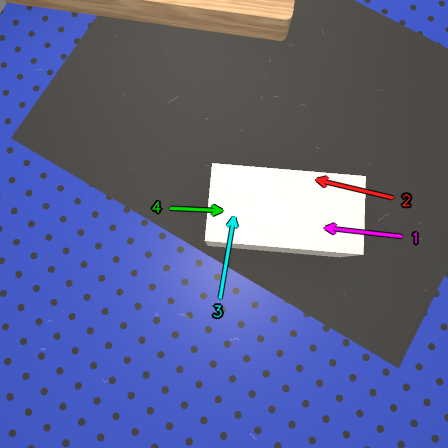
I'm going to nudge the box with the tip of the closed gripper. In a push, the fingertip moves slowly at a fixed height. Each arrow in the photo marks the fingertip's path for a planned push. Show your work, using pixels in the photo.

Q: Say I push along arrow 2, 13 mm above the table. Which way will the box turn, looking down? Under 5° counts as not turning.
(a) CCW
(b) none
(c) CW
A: Center of mass: (280, 213)
Path: (392, 197) to (317, 180)
Looking along the push, its line passes 27 mm right of the center of mass.
Pushing on the right turns it counterclockwise.
Answer: a
